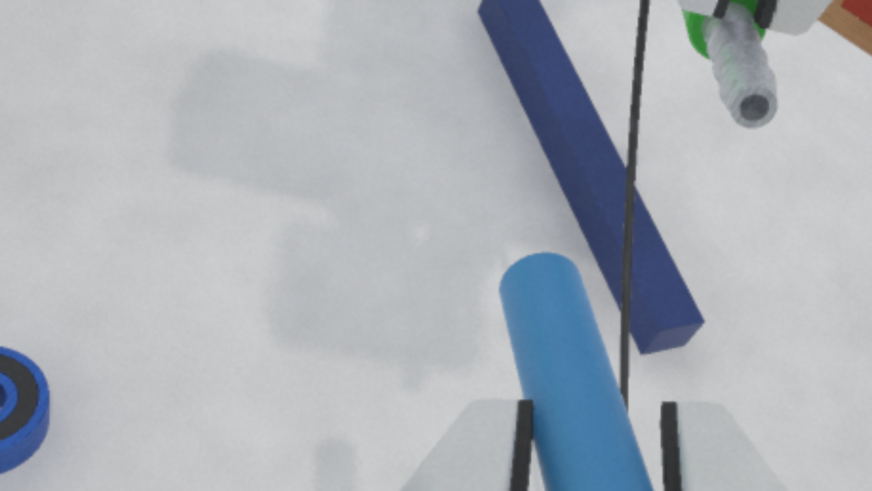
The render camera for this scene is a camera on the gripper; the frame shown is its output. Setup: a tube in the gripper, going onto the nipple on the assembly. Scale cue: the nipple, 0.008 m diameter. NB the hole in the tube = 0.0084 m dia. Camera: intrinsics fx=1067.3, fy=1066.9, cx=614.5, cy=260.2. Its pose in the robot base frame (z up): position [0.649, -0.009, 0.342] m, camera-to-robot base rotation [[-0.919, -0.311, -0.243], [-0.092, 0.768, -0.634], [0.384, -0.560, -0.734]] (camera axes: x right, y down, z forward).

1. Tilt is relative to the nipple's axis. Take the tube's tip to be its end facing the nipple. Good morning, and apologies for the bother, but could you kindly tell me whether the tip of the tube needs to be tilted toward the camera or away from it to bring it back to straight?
Away

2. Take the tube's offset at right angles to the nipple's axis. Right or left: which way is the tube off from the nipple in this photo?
It's off to the left.

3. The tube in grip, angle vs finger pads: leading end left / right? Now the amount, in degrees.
left, 13 deg

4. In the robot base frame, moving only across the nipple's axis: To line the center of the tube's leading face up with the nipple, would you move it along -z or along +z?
+z

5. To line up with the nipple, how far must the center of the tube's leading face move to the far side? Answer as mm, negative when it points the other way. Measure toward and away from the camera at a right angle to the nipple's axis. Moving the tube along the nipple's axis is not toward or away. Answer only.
-20.1

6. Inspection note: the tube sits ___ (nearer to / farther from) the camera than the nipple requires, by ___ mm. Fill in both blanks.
Farther from, 20.1 mm

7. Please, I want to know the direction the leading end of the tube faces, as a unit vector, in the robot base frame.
[0.20, -0.92, -0.34]

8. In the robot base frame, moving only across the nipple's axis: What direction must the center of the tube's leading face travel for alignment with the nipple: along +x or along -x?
-x

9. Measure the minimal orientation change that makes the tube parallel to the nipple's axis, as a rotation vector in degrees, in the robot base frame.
[-4, 3, -9]

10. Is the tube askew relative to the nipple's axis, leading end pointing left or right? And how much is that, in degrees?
left, 10 deg

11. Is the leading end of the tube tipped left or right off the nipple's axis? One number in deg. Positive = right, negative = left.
-10
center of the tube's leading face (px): [540, 285]
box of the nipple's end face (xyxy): [730, 86, 777, 128]
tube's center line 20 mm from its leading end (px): [567, 380]
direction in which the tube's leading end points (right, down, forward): [-0.22, -0.58, 0.78]
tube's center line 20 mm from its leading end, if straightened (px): [538, 382]
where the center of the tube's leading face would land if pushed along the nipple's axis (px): [540, 260]
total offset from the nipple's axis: 37.8 mm
